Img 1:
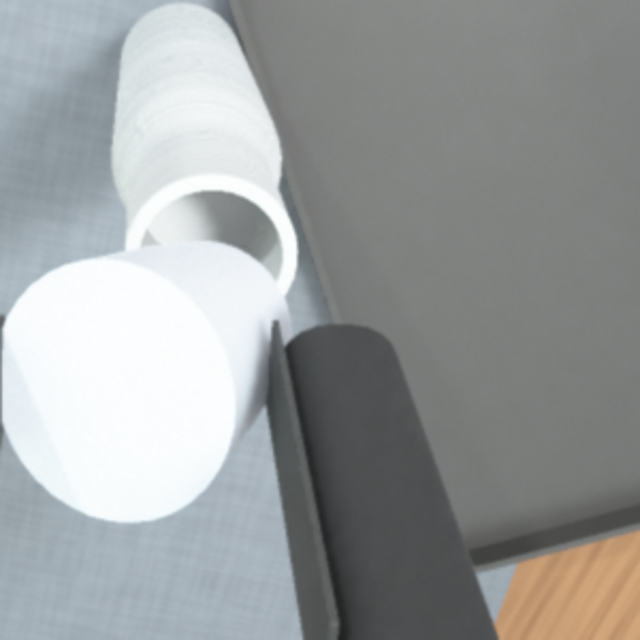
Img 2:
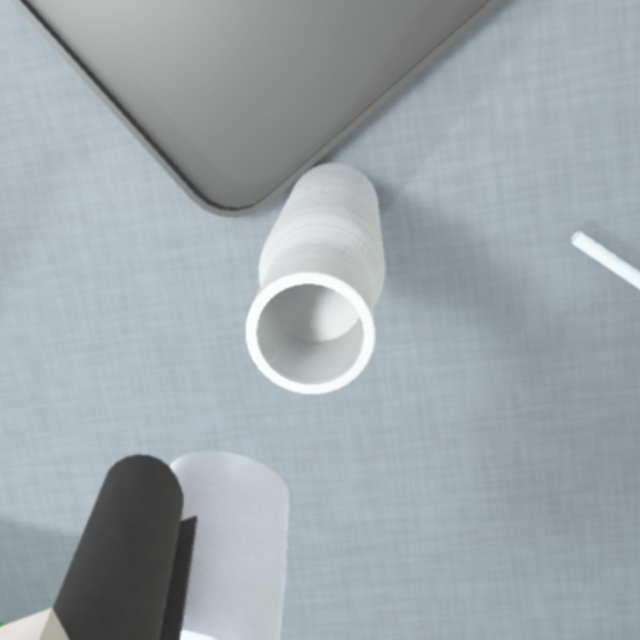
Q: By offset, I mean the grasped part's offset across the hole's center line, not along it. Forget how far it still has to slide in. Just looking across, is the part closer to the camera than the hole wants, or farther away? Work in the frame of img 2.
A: farther away
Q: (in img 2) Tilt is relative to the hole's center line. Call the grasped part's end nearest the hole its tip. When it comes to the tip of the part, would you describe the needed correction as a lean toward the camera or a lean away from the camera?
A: Away
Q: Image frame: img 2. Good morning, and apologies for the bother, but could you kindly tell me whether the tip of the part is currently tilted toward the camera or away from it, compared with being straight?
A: Toward
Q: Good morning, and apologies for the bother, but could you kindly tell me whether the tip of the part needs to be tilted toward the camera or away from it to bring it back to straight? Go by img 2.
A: Away
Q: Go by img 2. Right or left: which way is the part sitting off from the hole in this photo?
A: left
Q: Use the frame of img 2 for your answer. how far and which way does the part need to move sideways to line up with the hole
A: 7.5 mm right
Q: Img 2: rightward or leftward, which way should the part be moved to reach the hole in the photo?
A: rightward
